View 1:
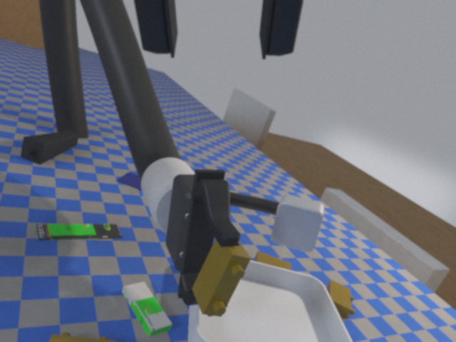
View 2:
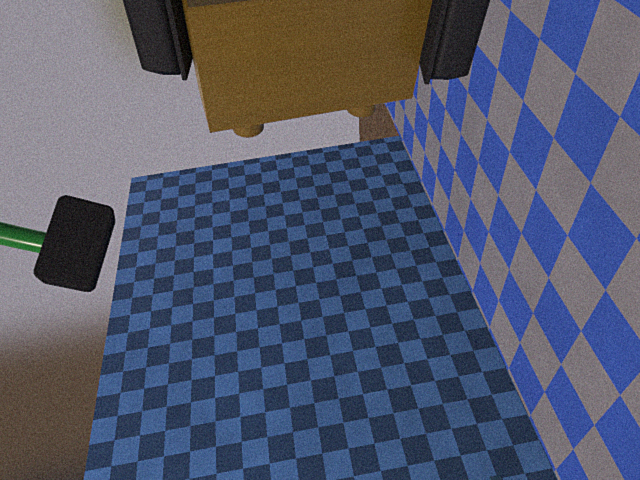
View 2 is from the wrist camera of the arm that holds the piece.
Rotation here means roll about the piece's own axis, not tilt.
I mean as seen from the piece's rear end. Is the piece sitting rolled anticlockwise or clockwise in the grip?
anticlockwise
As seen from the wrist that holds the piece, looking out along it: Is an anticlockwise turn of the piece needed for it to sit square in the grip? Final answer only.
no
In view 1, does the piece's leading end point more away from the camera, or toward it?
toward
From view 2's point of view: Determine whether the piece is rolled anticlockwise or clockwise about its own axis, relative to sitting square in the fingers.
anticlockwise
